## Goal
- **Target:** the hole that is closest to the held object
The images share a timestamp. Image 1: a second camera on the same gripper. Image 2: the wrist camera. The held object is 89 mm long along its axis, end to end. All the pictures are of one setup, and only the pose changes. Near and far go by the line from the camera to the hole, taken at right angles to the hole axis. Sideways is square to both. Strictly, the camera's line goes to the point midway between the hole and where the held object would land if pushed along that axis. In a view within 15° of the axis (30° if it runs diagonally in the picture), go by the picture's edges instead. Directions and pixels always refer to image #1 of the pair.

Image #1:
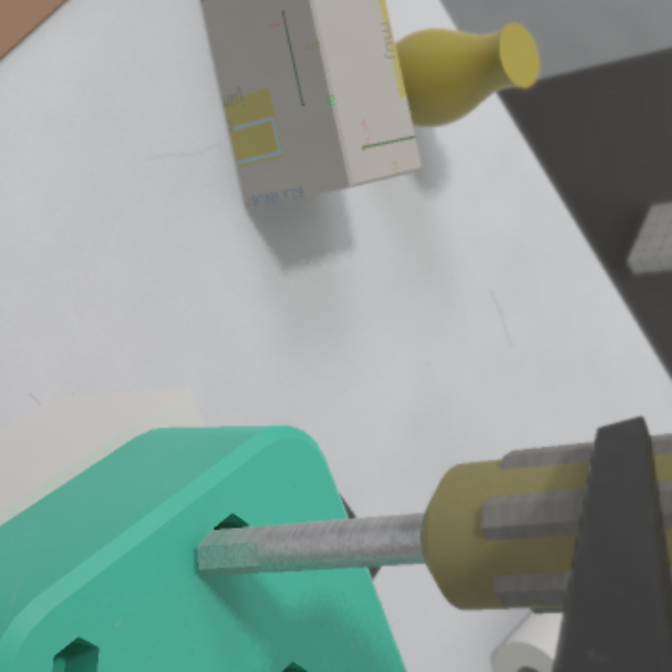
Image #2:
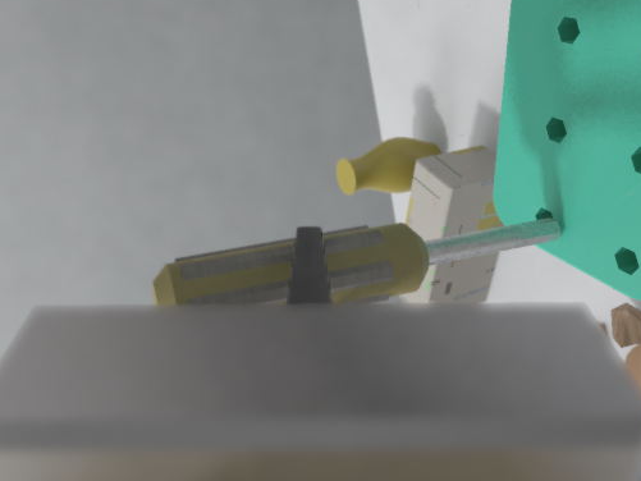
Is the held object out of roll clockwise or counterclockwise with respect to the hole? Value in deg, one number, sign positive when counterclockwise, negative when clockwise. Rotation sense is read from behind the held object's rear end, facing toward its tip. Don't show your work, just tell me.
8

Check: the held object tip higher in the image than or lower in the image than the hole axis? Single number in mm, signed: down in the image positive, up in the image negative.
2

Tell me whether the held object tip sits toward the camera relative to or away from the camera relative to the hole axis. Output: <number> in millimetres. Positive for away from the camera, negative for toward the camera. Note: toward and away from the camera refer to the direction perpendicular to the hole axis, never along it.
-3
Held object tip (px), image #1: (210, 553)
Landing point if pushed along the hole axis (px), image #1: (207, 552)
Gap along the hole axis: 1 mm

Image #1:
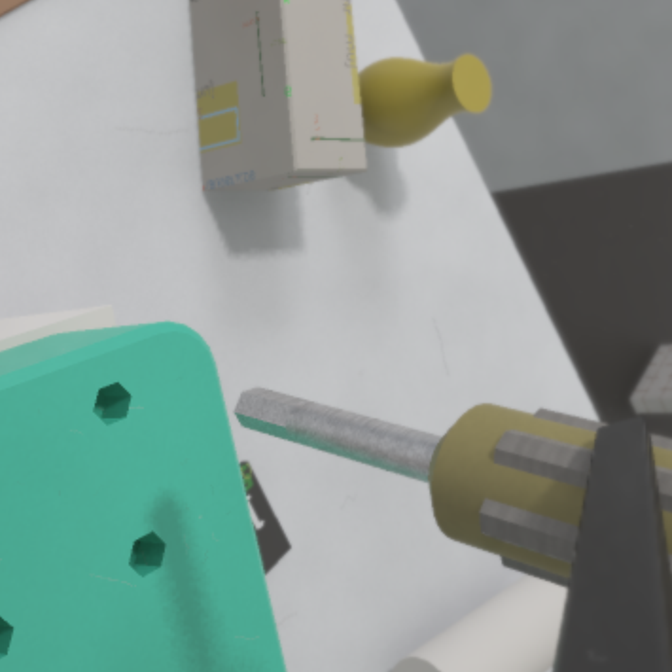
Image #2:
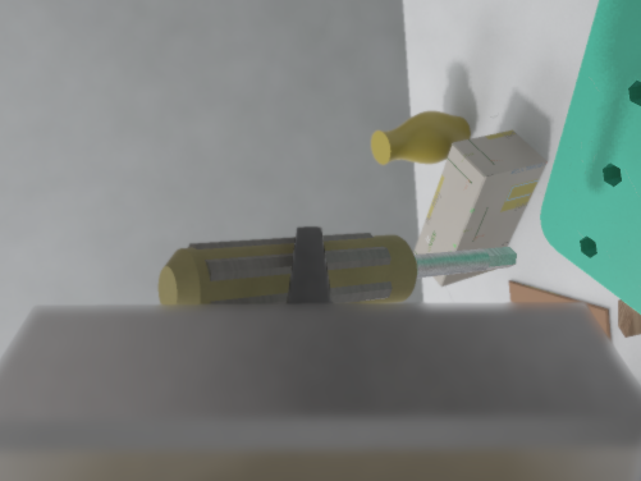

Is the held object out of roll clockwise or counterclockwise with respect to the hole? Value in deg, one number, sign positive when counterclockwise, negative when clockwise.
-6

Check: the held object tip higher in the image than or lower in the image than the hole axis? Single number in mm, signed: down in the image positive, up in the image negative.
1

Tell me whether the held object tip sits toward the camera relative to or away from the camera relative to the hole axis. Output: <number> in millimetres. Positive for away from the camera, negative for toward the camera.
4
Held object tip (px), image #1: (248, 406)
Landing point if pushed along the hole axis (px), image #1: (135, 409)
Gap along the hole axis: 25 mm

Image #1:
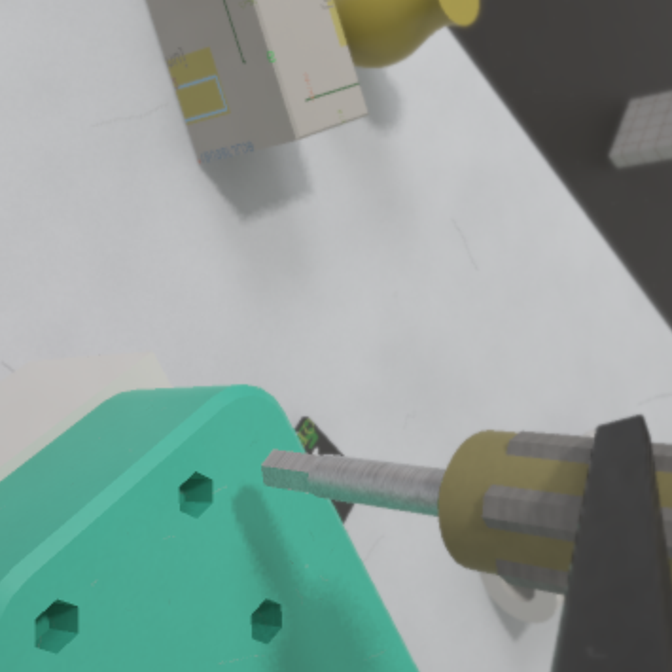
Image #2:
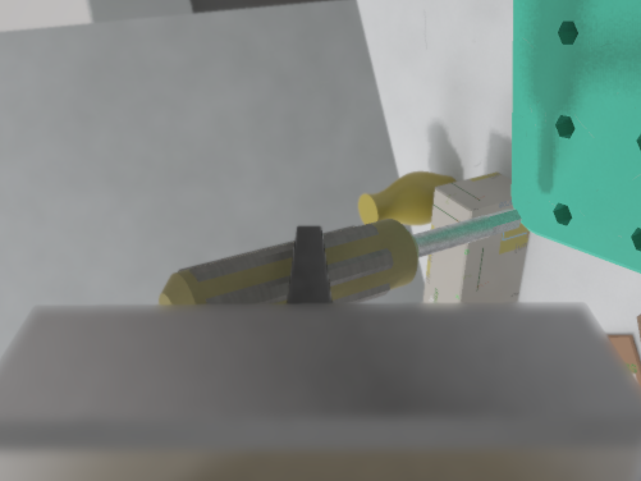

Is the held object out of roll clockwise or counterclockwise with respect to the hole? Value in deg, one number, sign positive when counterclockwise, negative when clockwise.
12

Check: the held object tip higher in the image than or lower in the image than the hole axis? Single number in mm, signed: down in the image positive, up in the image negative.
-4

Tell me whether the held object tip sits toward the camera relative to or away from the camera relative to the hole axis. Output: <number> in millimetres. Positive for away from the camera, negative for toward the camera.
4
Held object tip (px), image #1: (275, 468)
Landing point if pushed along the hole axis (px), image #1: (224, 467)
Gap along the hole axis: 10 mm

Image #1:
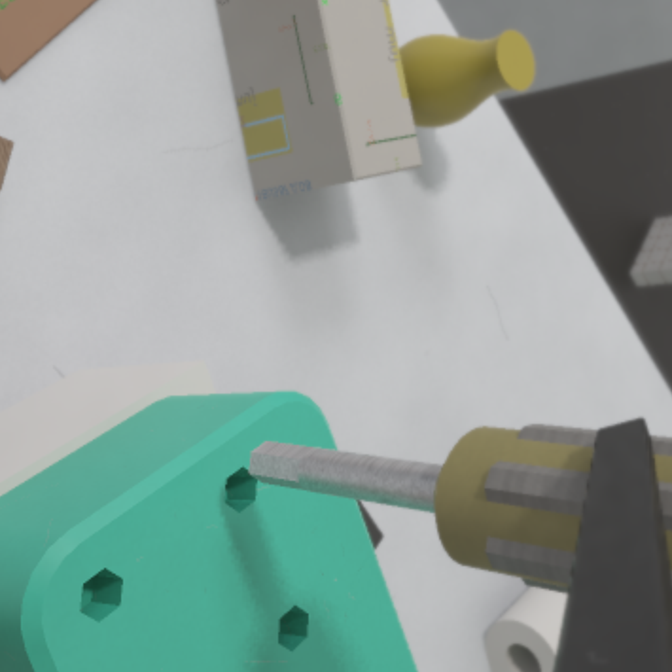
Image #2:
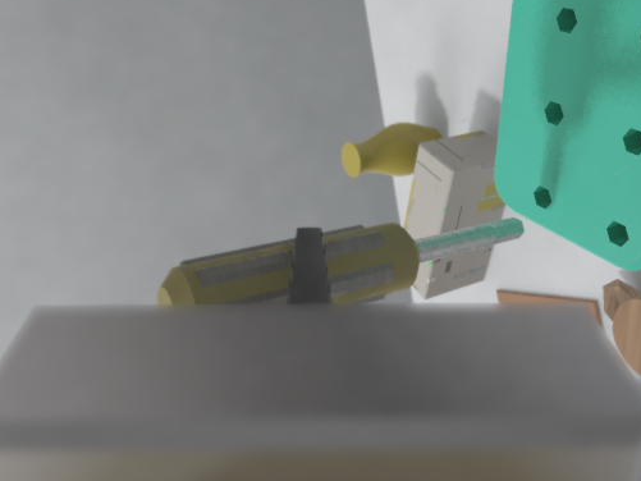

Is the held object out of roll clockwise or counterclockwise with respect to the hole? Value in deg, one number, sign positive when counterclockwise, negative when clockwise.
2

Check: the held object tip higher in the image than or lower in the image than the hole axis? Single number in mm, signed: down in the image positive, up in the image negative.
-4

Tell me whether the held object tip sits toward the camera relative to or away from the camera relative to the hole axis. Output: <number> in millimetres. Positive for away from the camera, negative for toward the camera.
-4
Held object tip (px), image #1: (262, 461)
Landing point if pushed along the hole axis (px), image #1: (218, 460)
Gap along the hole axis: 9 mm

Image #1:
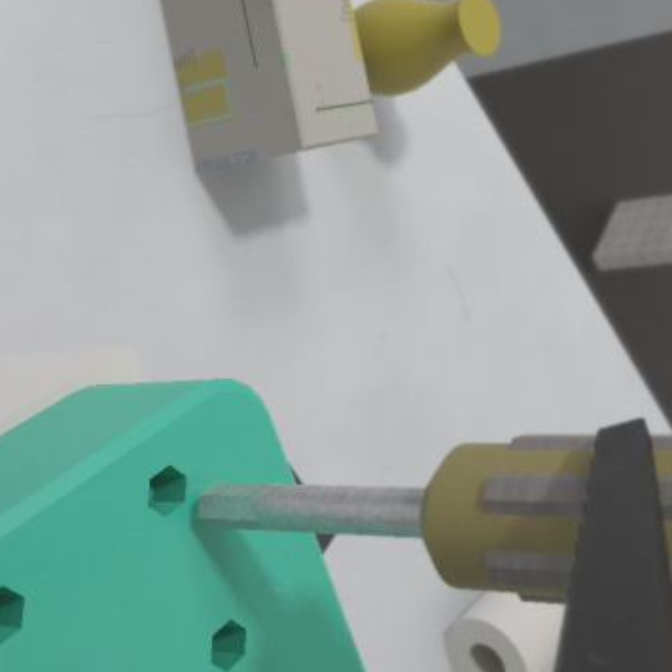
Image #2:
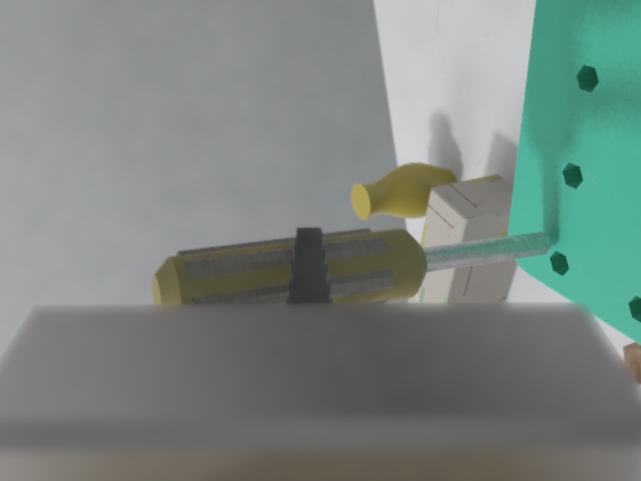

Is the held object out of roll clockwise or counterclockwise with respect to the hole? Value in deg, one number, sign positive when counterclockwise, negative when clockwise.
0

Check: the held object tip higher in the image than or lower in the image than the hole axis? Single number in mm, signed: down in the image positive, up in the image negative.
1

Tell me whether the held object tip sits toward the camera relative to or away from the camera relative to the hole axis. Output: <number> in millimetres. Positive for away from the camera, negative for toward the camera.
5
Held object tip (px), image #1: (211, 504)
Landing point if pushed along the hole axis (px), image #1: (200, 504)
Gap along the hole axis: 2 mm

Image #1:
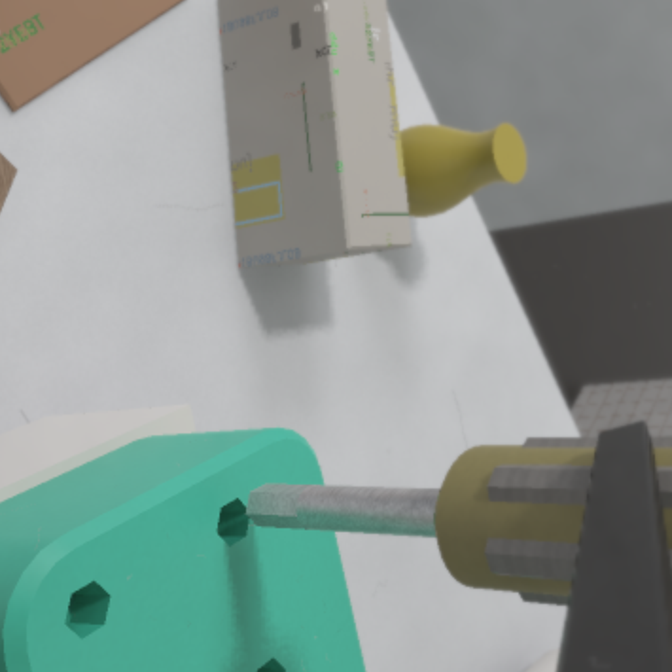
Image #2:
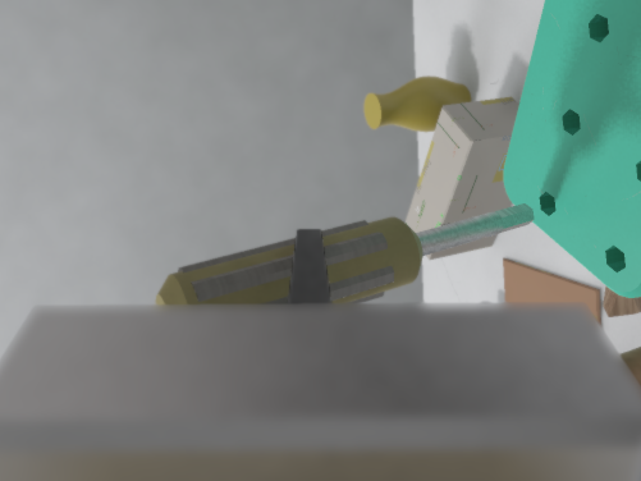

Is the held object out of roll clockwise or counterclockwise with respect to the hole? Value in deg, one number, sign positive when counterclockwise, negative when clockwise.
0

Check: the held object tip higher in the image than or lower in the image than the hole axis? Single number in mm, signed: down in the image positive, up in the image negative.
-2
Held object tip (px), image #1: (260, 504)
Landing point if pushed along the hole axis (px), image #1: (232, 505)
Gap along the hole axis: 5 mm
